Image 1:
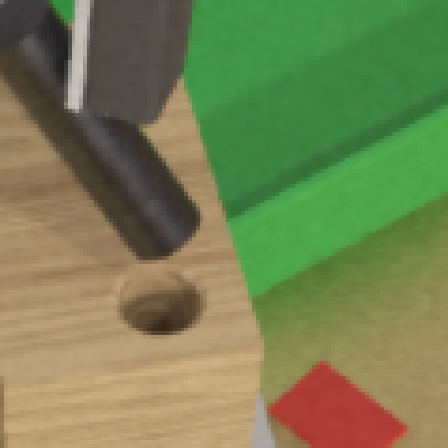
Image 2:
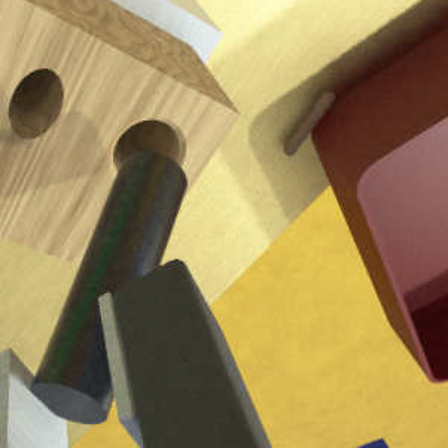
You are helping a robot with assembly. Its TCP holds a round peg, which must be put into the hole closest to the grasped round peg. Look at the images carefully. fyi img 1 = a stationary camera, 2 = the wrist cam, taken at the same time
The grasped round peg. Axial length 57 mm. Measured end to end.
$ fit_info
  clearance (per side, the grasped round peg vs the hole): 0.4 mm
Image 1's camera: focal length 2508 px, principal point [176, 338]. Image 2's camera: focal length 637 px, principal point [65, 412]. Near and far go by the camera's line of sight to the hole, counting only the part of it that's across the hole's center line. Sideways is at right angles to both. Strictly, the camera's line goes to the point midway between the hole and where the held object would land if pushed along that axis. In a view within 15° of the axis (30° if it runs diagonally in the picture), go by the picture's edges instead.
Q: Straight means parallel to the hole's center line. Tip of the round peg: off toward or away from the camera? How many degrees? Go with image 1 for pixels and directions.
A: Toward, 9°
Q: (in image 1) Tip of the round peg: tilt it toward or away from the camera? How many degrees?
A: Away, 9°
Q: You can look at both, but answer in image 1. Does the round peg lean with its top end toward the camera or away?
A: away
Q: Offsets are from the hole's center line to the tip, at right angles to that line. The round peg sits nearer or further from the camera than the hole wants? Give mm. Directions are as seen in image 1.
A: Further, 4.1 mm.
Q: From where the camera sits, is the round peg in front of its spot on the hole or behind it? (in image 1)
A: behind
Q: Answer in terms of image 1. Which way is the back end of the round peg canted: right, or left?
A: It's canted left.
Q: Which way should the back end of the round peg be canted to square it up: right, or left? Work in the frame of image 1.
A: It should be canted right.
